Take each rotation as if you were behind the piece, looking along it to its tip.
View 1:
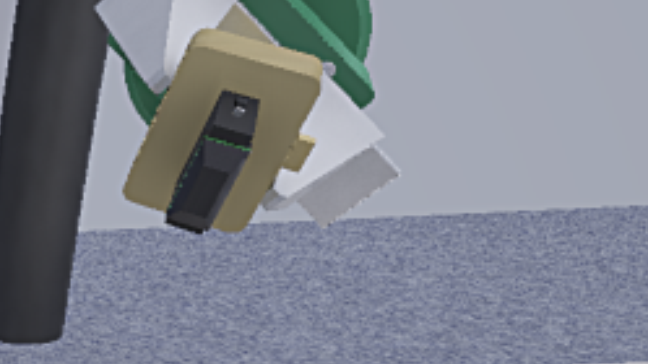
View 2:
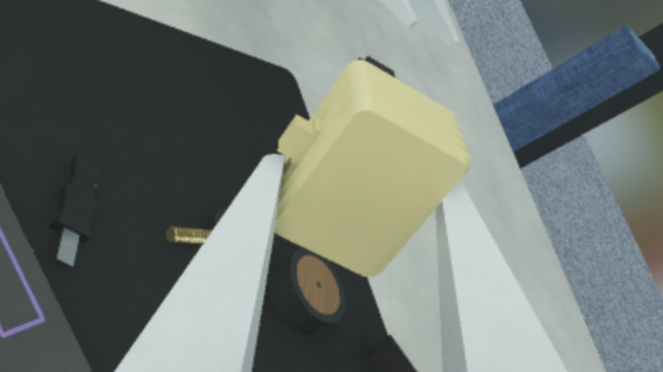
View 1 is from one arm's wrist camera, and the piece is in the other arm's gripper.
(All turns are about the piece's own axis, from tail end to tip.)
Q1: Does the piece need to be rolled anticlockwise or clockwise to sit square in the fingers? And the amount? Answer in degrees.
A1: 27.1° anticlockwise
